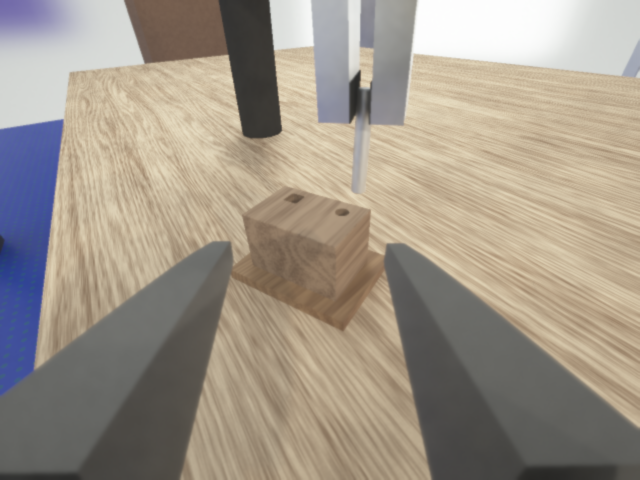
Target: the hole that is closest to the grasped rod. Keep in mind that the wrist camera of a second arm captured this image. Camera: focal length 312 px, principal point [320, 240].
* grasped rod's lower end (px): [358, 191]
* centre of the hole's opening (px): [342, 212]
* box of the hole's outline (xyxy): [334, 208, 349, 216]
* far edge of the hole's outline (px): [342, 208]
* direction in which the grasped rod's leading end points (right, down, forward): [-0.01, 0.84, 0.54]
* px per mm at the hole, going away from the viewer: 1.0
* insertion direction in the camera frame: [0.04, 0.80, 0.60]
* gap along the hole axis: 1.19 cm
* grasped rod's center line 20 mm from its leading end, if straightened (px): [359, 152]
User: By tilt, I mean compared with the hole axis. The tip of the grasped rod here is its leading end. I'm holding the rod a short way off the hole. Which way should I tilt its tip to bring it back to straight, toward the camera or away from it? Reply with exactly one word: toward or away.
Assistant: away
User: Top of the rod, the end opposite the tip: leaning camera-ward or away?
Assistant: Away
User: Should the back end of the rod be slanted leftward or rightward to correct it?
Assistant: It should be slanted leftward.
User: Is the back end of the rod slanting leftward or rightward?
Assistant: It slants rightward.
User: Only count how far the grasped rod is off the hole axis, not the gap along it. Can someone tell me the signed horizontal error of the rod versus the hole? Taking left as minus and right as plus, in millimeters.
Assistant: +7.8 mm
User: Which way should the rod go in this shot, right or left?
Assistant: It should go left.
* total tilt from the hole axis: 5°
